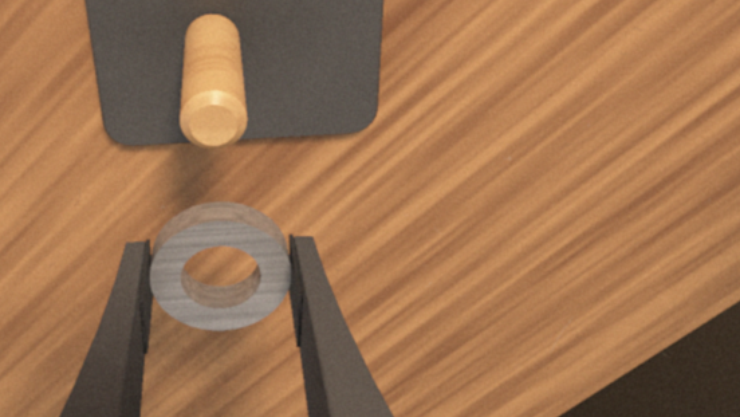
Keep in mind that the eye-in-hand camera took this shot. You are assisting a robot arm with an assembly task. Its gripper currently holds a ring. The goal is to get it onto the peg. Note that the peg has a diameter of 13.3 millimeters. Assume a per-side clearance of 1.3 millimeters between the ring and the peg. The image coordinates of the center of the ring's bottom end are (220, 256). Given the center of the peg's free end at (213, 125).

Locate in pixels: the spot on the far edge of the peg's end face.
(214, 145)
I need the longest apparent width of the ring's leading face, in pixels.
135 px
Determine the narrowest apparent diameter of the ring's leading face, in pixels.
106 px
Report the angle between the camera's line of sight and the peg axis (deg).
30°
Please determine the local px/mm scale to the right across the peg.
5.1
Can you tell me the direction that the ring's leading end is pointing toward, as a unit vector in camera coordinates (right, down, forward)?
[-0.05, -0.46, 0.89]
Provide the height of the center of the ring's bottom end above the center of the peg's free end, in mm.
6.0 mm
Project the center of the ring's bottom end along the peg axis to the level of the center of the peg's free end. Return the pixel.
(219, 238)
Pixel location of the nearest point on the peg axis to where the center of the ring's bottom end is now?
(213, 141)
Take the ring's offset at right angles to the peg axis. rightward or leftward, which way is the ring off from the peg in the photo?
rightward
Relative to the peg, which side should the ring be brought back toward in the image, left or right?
Left
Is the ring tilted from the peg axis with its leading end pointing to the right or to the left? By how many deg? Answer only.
0°
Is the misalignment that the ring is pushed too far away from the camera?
Yes
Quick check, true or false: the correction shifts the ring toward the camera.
True
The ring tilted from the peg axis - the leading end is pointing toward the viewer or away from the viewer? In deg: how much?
0°
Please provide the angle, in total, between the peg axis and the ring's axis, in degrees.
0°
